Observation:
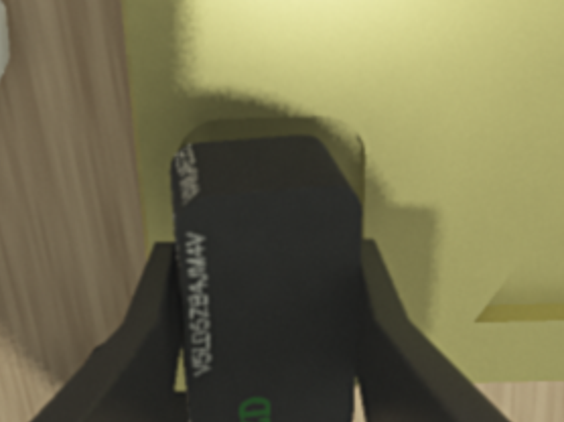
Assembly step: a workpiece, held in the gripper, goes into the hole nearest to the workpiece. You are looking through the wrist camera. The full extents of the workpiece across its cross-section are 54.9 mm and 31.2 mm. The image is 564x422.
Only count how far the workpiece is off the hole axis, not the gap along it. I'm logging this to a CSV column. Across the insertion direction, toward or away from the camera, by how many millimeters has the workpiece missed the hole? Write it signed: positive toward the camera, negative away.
3.2
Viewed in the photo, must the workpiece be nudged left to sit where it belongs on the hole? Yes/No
No
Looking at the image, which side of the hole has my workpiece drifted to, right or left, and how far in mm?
Left, 4.5 mm
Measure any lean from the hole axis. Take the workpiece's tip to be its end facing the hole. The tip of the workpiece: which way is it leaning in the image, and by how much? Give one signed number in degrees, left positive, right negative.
8.9°
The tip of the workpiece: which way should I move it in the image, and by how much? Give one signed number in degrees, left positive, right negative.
-8.9°
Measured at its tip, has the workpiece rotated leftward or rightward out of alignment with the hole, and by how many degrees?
Leftward, 8.9°
